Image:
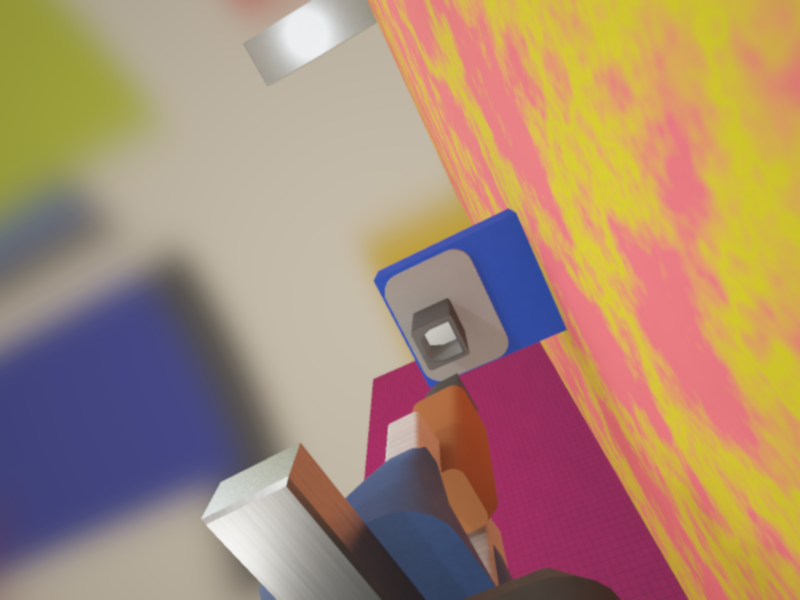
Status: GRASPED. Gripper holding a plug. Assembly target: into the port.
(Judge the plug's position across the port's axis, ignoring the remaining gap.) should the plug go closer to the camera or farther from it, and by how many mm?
closer to the camera, 5 mm

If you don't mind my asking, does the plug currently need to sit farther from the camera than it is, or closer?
closer

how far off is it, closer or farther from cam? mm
farther, 5 mm

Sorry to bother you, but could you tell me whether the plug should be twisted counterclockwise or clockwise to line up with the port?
Clockwise

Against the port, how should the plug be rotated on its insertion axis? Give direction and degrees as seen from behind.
Clockwise 4°

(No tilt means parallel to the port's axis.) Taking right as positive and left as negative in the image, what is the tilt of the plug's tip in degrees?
2°

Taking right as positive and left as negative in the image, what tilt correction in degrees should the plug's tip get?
-2°

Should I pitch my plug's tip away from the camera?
No.

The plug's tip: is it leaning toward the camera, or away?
away

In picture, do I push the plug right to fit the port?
No
